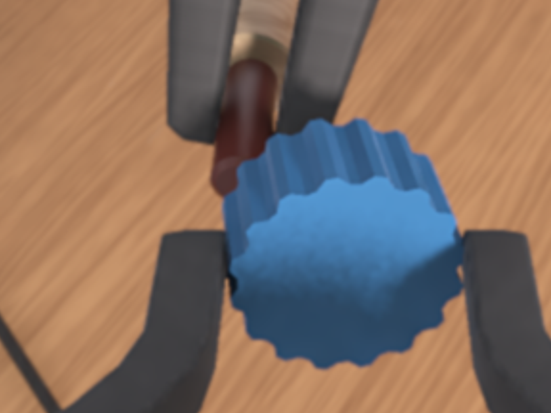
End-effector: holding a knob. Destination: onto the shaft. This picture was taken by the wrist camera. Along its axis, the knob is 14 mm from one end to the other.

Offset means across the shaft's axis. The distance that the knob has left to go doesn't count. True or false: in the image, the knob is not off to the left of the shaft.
True
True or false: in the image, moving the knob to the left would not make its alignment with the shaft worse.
True
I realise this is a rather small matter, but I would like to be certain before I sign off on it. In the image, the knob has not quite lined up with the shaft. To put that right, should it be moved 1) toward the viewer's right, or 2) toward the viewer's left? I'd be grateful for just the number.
2
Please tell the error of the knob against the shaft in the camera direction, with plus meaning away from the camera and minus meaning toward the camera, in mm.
-2 mm
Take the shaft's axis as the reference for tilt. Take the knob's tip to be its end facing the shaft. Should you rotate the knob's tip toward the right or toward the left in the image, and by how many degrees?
Toward the right, 9°
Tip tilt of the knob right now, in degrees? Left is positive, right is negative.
+9°
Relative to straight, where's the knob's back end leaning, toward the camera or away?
It's leaning toward the camera.
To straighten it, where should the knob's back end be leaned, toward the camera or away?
It should be leaned away from the camera.
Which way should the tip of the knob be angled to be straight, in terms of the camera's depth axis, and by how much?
Toward the camera, 6°
